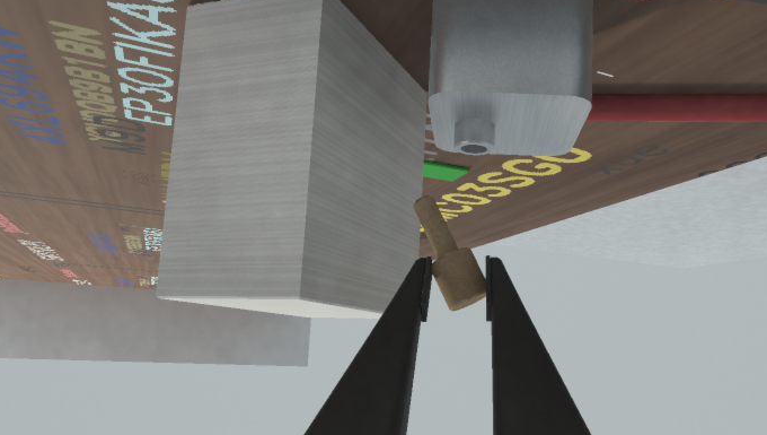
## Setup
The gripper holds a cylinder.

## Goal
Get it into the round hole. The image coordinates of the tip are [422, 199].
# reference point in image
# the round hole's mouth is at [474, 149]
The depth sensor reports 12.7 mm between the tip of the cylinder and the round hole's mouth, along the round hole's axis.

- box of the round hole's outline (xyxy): [460, 144, 487, 153]
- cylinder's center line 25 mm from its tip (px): [464, 287]
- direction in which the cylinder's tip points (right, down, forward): [-0.43, -0.88, 0.18]
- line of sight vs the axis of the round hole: 71°
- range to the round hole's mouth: 16.1 cm
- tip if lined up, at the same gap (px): [472, 198]
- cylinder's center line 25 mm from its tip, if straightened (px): [417, 297]
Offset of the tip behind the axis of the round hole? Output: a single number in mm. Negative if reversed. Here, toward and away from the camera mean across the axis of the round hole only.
3.6
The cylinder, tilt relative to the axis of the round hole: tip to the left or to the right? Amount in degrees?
left, 27°
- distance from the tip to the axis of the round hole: 13.0 mm
